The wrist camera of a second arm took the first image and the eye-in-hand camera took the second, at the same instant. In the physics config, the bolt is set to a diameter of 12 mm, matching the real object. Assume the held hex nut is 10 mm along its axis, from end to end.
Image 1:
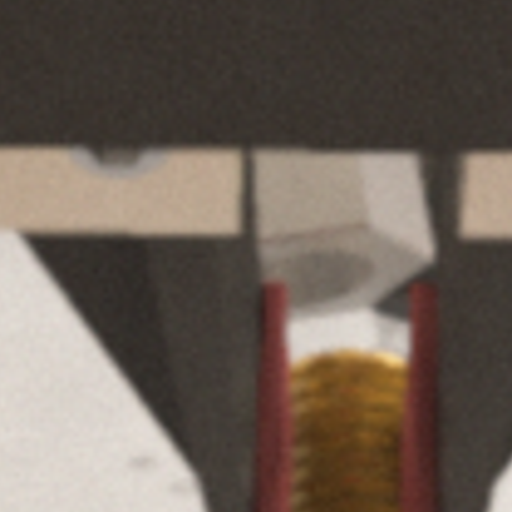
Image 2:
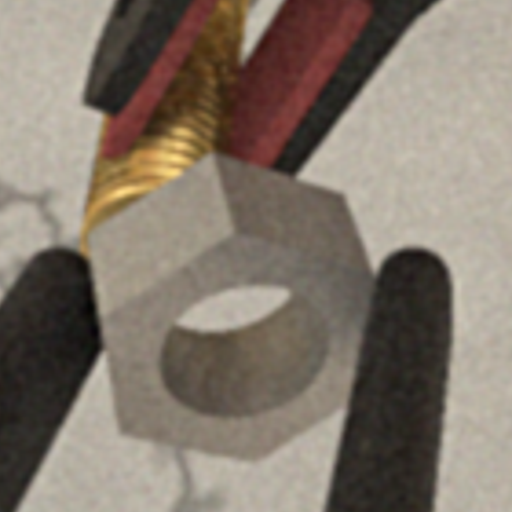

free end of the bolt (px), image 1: (349, 377)
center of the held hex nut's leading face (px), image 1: (300, 281)
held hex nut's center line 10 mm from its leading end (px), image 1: (281, 167)
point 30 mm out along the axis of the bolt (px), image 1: (353, 62)
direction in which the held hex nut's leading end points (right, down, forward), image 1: [0.16, 0.96, -0.23]
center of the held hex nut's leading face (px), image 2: (223, 268)
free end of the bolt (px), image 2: (153, 245)
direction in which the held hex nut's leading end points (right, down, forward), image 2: [-0.31, -0.56, 0.77]
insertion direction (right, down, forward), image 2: [-0.10, -0.59, 0.80]
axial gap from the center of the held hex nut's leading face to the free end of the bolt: 6.1 mm
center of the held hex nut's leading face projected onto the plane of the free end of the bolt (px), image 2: (227, 220)
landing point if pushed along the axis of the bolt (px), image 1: (299, 350)
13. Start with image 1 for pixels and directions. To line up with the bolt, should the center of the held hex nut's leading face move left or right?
right
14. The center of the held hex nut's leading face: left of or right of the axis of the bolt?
left
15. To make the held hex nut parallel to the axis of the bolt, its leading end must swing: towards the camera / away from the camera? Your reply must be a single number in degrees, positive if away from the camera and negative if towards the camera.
-7
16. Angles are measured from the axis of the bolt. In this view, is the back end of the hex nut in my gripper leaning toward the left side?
Yes
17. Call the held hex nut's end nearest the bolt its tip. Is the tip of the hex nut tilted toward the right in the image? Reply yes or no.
yes
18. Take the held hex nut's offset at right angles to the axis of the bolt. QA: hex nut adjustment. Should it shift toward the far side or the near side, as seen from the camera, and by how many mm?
Far side, 4.9 mm
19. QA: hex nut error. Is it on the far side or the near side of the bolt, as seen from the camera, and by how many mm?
Near side, 4.9 mm
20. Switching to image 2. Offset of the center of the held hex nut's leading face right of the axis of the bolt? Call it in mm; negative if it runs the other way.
5.6
